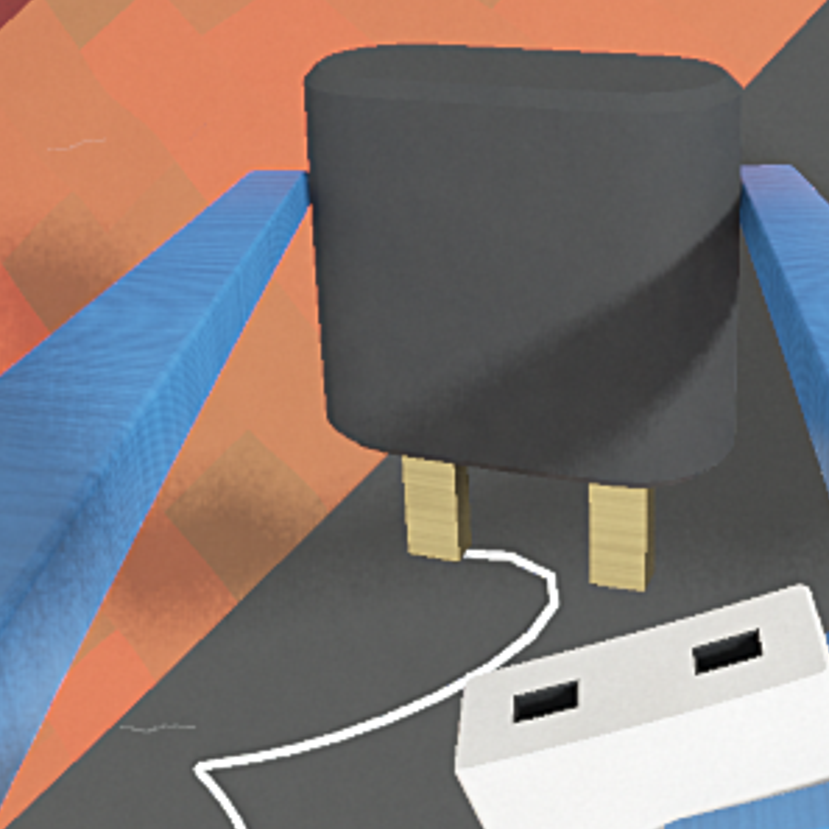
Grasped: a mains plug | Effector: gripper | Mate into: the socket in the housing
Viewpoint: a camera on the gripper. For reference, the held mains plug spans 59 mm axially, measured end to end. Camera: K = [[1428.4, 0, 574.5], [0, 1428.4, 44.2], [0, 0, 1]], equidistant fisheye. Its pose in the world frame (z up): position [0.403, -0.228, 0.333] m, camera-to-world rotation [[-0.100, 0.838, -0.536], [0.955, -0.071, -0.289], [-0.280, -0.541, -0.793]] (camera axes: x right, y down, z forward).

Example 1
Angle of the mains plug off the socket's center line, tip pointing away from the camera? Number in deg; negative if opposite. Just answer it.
5

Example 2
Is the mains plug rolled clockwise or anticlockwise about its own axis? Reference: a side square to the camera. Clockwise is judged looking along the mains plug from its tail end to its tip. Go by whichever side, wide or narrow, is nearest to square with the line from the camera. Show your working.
Across its tip, its midline runs from [415, 548] to [649, 585]
Square to the camera, that would run from [406, 569] to [653, 562]
So it's rolled about 20° clockwise
=> Clockwise

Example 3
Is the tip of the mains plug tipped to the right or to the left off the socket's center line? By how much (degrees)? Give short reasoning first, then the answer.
Tip at [529, 567]
50 mm back along its center line: [518, 149]
If it were straight, that would be at [372, 171]
The difference has a component of 143.2 px to the right
At about 9.65 px/mm, that's 143.2 / 9.65 = 14.8 mm
Its tail end leans asin(14.8 / 50) = 17° that way, so its tip points to the left
=> Left, 17°

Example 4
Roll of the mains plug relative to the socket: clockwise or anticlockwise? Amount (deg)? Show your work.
Across its tip, its midline runs from [415, 548] to [649, 585]
Matched to the socket, that would run from [406, 566] to [653, 565]
So it's rolled about 17° clockwise
=> Clockwise, 17°

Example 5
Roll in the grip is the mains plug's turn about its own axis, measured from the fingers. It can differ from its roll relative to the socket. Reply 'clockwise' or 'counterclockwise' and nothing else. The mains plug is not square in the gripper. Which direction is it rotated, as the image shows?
clockwise

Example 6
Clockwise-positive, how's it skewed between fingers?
+17°

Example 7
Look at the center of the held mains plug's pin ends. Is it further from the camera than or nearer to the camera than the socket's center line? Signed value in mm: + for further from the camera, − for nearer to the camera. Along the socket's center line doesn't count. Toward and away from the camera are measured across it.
5.9

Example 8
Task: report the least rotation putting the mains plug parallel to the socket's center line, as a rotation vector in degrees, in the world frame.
[12, 4, 12]

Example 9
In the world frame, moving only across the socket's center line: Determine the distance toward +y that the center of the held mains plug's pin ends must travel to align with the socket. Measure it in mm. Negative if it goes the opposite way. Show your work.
Move to the right ≈ 6.5 mm, along [-0.46, 0.87, -0.19]
Move further from the camera ≈ -5.9 mm, along [-0.60, -0.46, -0.66]
y: 6.5 × 0.87 + -5.9 × -0.46 = 8.4 mm
=> 8.4

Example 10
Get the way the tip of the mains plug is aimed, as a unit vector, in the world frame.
[0.72, -0.11, -0.69]
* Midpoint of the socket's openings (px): [636, 677]
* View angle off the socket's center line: 55°
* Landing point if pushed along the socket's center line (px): [573, 672]
